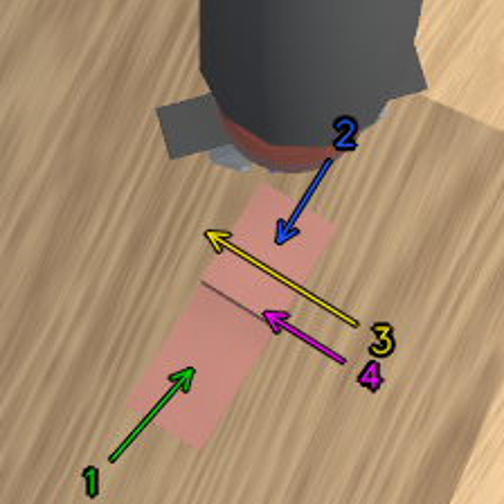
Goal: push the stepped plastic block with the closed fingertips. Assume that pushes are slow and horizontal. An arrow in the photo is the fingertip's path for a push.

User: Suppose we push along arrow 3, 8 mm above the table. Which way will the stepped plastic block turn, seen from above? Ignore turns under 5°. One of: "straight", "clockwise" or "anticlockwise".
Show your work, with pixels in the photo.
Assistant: The push goes from (355, 324) to (208, 233).
In the photo, it goes mostly left.
The center of mass is at (242, 299).
The push's line passes above the center of mass.
Pushing left, above the center of mass, turns it counterclockwise.
Answer: anticlockwise
